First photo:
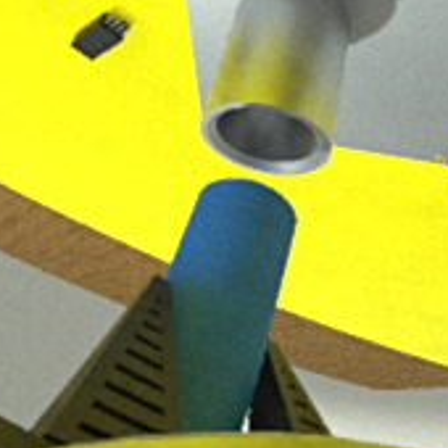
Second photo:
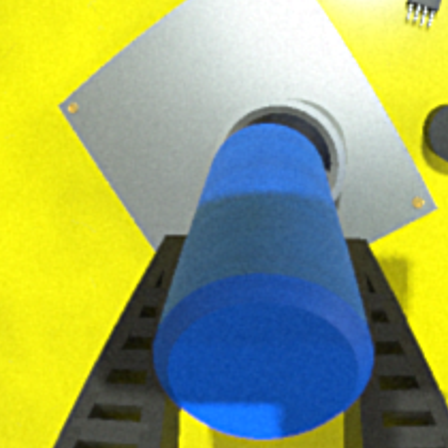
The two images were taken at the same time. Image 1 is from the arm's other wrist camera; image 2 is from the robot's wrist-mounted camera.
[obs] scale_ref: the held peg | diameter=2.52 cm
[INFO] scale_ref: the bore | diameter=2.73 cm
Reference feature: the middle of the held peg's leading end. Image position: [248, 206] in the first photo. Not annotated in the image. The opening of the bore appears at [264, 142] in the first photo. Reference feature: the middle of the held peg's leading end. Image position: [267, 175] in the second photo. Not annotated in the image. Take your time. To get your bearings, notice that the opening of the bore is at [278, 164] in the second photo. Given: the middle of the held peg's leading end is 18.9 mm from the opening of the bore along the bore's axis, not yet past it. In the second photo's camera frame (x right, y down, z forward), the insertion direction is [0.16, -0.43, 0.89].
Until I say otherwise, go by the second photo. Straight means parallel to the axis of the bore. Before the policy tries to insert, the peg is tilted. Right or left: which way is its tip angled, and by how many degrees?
Left, 9 degrees
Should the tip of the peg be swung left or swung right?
It should be swung right.
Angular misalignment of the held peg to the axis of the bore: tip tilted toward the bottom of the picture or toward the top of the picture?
Up
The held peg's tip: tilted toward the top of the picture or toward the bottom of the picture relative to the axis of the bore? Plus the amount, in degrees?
Up, 11 degrees
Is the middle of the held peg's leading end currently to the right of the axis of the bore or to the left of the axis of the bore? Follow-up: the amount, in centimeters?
Right, 0.01 cm
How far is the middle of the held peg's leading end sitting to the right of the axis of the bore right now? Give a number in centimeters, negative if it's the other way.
0.01
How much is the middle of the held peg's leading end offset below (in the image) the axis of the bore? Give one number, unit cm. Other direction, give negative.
0.00
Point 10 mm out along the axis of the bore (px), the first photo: [256, 175]
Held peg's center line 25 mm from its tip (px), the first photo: [220, 292]
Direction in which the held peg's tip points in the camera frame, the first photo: [0.28, -0.61, 0.74]
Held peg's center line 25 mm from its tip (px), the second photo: [266, 225]
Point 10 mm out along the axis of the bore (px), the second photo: [272, 170]
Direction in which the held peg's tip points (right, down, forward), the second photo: [0.01, -0.60, 0.80]
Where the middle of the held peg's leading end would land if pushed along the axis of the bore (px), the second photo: [278, 164]
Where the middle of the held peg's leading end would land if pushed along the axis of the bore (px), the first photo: [264, 142]
